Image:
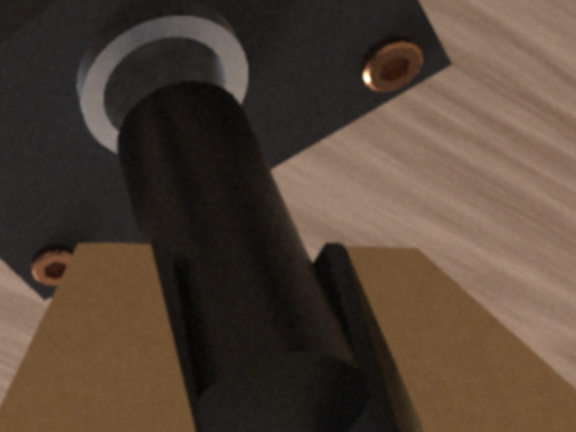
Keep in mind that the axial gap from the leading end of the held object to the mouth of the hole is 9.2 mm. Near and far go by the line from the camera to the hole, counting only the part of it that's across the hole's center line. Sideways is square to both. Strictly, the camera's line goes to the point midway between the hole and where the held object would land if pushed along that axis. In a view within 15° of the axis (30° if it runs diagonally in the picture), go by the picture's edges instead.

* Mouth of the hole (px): x=164, y=92
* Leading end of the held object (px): x=180, y=136
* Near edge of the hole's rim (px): x=146, y=42
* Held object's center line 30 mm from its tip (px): x=249, y=331
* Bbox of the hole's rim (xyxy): [103, 36, 225, 142]
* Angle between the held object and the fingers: 13 degrees
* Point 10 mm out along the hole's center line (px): x=181, y=141
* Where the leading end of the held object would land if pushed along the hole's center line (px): x=164, y=91
